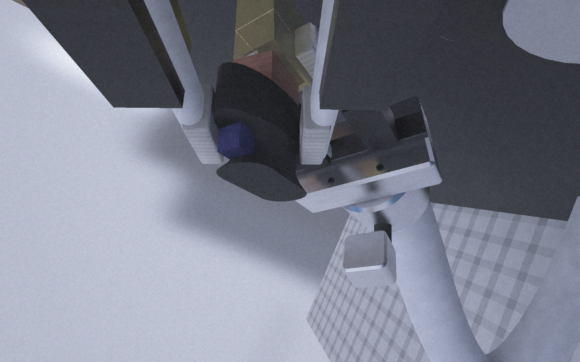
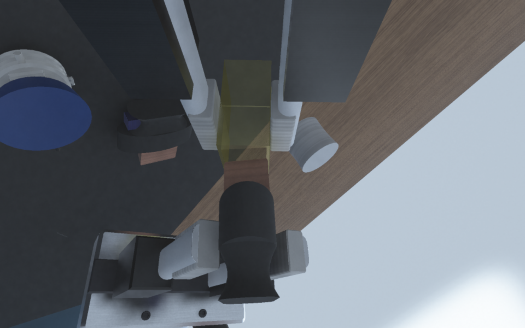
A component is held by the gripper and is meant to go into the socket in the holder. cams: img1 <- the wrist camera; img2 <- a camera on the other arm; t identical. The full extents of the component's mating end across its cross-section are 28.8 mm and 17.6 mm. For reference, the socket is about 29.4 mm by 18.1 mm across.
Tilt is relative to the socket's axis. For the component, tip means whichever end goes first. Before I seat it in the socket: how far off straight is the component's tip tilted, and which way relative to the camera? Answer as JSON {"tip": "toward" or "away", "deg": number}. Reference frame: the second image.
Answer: {"tip": "away", "deg": 4.0}
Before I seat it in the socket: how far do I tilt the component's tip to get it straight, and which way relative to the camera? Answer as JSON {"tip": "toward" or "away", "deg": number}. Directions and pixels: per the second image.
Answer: {"tip": "toward", "deg": 4.0}
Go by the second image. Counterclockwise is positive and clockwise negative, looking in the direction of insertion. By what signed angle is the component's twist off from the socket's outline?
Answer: -3.0°
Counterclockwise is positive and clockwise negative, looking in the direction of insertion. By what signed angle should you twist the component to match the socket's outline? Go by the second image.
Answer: +3.0°
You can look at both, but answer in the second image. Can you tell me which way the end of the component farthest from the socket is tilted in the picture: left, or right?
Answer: Right
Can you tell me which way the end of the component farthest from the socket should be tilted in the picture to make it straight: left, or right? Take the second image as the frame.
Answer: Left
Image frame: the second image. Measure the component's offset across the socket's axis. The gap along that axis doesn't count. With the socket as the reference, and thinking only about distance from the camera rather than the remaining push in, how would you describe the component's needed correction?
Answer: Closer to the camera
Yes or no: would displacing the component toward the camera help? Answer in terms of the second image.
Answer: Yes
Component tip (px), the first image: [268, 72]
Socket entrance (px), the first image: [274, 74]
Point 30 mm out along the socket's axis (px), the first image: [275, 129]
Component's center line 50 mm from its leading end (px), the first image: [265, 181]
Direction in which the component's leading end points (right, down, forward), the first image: [0.00, -0.93, 0.36]
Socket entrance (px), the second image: [245, 162]
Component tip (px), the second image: [245, 173]
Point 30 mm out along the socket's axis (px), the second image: [241, 232]
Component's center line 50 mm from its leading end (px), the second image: [248, 296]
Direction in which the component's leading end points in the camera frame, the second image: [-0.05, -0.89, 0.46]
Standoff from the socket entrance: 3.2 mm
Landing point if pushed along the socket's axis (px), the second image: [246, 166]
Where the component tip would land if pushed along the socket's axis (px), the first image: [268, 67]
